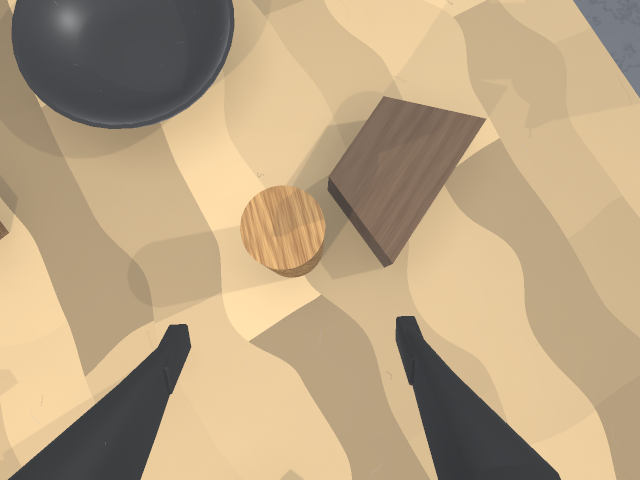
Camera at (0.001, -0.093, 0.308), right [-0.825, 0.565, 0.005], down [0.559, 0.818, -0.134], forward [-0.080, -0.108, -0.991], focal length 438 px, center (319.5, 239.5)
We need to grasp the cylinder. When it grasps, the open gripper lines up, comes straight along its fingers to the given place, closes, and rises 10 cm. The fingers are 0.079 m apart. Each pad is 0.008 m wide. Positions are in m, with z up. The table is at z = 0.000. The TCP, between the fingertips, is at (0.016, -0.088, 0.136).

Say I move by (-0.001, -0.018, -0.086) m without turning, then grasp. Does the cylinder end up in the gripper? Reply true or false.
false

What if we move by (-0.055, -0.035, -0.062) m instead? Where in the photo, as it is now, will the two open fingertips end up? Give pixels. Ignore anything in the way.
(275, 214) and (420, 209)

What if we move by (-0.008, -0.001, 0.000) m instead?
(205, 320) and (410, 313)

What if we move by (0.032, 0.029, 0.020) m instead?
(136, 473) and (378, 463)

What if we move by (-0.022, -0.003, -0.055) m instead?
(253, 296) and (407, 291)

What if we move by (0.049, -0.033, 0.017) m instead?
(4, 342) and (234, 334)

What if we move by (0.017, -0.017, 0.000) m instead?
(129, 323) and (334, 315)

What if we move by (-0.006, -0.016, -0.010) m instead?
(187, 292) and (379, 286)

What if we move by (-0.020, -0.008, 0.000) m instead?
(222, 288) and (425, 281)
